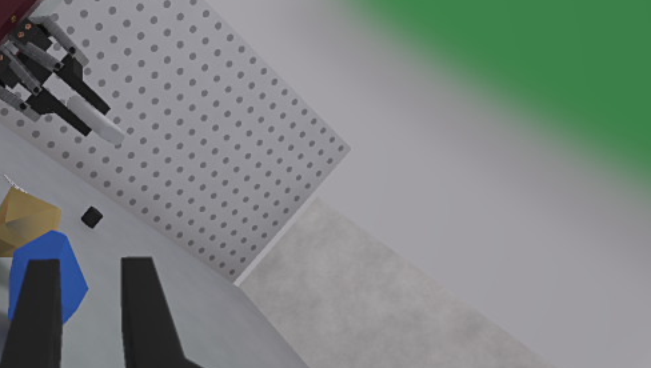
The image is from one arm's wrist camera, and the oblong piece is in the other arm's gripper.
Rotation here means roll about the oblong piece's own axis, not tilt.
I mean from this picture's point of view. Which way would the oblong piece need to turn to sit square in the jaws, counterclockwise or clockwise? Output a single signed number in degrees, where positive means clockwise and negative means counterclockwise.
6

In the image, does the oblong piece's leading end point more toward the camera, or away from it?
Toward

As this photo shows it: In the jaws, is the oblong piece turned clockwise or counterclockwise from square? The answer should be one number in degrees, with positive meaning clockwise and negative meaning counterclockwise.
-6
